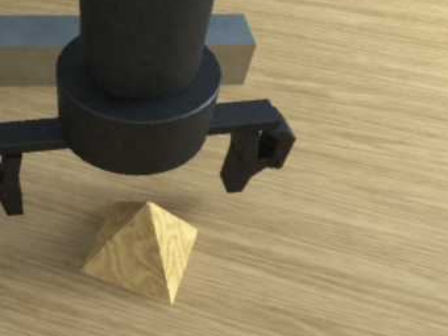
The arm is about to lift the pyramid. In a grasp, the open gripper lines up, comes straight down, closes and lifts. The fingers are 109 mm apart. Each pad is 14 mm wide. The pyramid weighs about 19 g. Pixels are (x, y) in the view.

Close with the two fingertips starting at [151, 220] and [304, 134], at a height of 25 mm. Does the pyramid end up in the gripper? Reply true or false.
false
